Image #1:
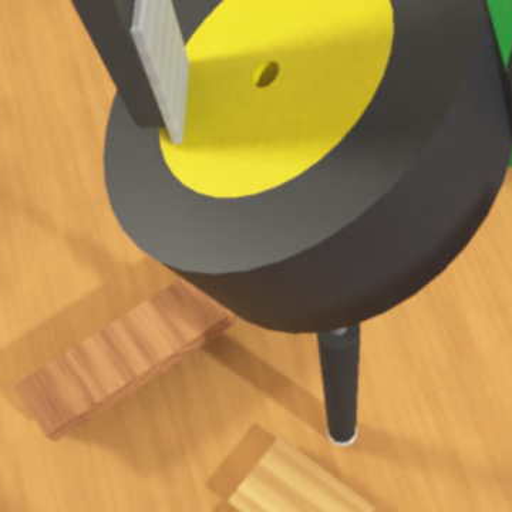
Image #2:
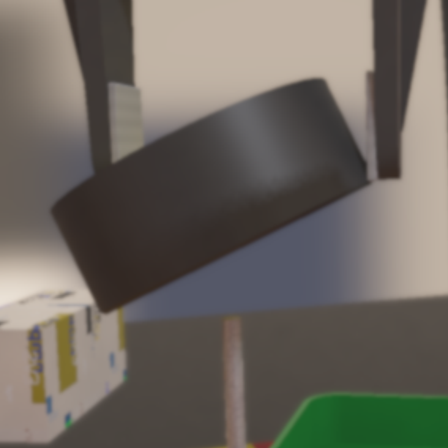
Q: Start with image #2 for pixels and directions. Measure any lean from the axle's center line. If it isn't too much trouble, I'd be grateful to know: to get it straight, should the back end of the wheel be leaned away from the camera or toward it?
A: Toward
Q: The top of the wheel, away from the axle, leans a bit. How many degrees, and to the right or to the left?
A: 24° to the left
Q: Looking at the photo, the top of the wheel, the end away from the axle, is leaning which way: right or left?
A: left
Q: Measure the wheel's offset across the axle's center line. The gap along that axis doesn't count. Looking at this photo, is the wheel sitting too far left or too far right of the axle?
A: It's sitting too far right.
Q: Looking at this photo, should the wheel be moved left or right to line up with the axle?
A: It should be moved left.
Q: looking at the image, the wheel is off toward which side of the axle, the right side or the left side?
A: the right side
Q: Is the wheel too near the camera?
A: No
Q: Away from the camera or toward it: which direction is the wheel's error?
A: Away from the camera.
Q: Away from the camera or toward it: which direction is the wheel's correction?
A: Toward the camera.
